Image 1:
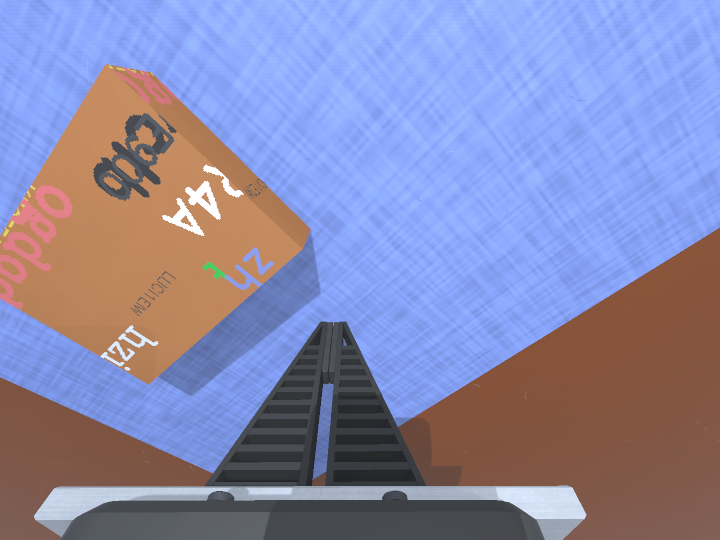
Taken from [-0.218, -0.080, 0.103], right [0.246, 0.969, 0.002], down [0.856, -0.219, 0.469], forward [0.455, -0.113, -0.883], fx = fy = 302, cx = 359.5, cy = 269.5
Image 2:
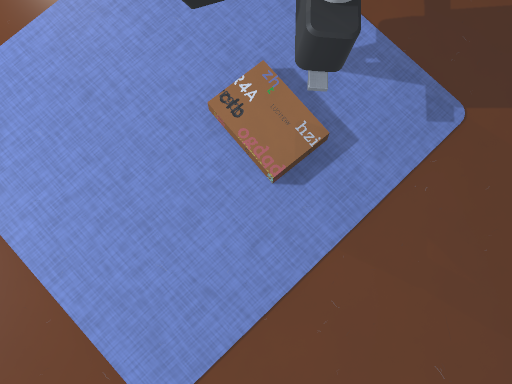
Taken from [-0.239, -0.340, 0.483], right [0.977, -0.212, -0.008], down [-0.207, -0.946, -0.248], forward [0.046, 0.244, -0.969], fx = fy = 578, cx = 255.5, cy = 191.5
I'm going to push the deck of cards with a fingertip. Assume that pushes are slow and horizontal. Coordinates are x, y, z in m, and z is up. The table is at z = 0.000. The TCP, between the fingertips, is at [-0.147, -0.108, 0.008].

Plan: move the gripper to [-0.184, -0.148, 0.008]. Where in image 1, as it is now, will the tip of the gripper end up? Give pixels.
[197, 270]

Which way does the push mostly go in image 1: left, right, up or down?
left

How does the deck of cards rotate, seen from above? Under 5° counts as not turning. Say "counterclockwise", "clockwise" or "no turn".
no turn

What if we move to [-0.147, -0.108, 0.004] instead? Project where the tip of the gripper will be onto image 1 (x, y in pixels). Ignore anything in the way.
[334, 321]

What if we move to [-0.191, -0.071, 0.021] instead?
[416, 206]

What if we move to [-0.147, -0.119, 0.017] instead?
[304, 348]
